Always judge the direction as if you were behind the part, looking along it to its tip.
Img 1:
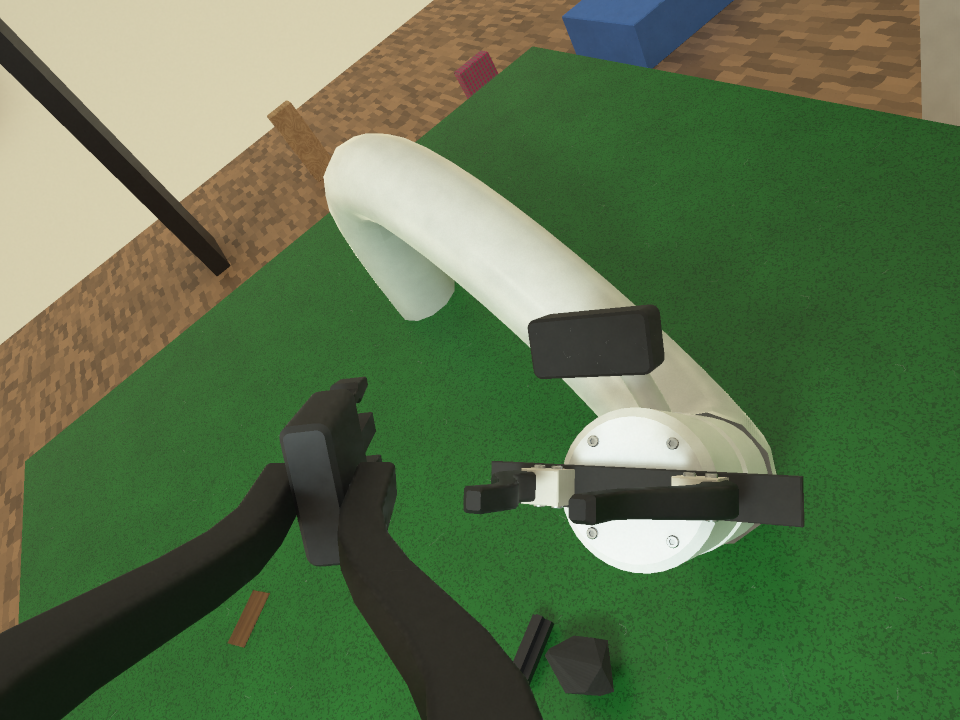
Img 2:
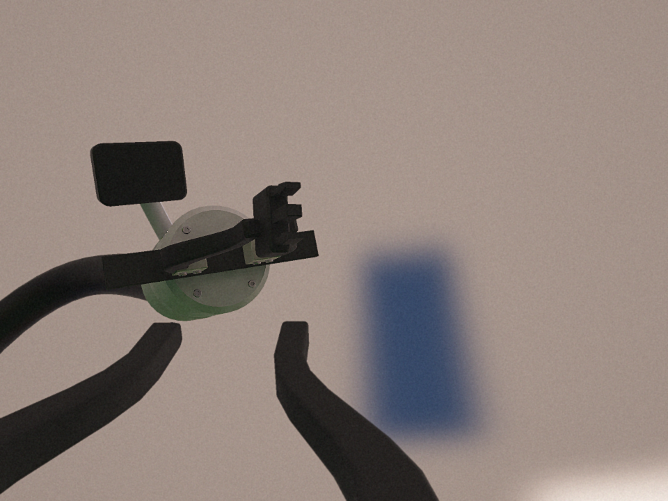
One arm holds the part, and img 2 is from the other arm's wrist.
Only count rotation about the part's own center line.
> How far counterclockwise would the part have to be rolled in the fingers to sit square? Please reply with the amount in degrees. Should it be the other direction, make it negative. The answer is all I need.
-7
